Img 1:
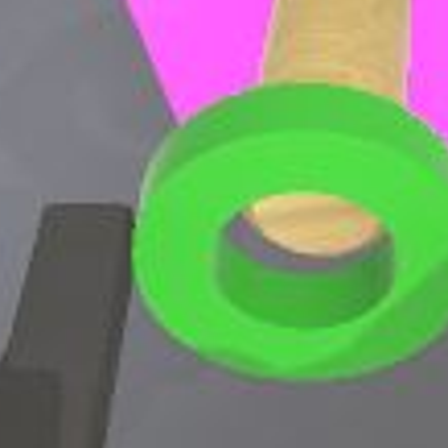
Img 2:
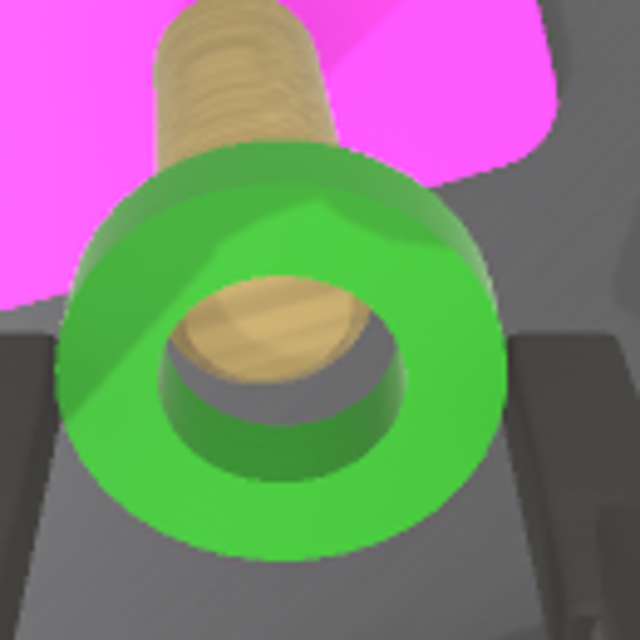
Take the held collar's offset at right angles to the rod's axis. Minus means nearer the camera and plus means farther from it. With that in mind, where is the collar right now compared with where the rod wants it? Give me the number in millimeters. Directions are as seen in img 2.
+1.1 mm
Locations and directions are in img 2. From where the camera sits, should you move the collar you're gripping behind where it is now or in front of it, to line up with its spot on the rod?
In front
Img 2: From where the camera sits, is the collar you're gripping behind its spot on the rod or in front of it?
Behind
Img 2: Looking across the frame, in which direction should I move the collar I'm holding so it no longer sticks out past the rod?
To the left.
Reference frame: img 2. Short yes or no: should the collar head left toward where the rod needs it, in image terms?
Yes
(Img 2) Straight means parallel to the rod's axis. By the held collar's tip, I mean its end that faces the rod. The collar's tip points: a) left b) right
b
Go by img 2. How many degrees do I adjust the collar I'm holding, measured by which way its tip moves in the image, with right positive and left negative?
-5°
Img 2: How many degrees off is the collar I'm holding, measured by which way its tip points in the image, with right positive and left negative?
5°
